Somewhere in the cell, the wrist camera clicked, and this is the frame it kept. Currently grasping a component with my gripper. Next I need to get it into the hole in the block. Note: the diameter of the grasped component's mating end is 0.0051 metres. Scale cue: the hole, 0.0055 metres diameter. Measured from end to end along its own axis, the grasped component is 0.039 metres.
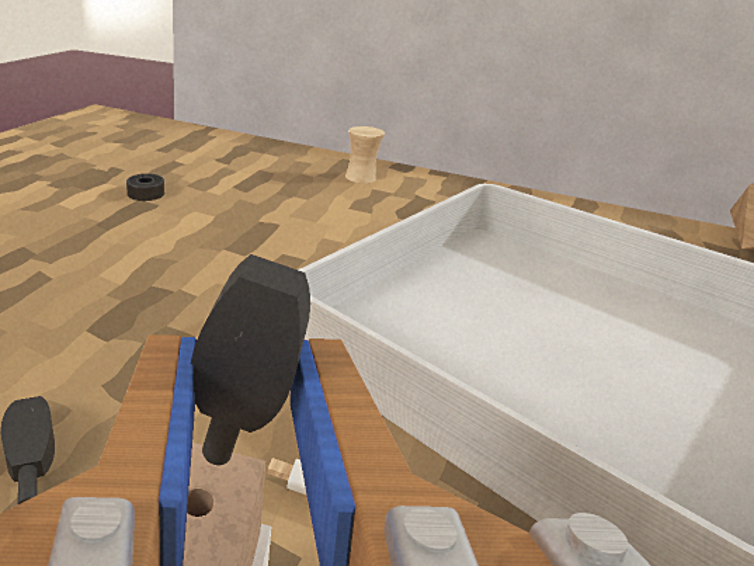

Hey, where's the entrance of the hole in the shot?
(197, 501)
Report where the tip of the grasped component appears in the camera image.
(216, 452)
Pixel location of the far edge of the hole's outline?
(198, 487)
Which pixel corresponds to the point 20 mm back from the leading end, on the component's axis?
(242, 369)
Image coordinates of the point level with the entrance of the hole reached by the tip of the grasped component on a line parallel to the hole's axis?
(215, 484)
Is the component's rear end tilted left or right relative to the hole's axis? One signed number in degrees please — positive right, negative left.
11
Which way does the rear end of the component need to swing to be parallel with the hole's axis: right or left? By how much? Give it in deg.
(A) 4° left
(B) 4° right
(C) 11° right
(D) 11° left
D
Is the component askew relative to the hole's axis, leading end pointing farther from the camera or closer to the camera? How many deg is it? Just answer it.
4° farther
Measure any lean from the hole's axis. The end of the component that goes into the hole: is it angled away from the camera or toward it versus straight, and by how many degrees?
Away from the camera, 4°
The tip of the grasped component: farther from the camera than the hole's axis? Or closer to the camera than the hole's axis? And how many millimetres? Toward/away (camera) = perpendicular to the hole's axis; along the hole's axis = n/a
3.4 mm farther
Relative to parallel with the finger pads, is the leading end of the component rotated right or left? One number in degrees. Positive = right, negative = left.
-11
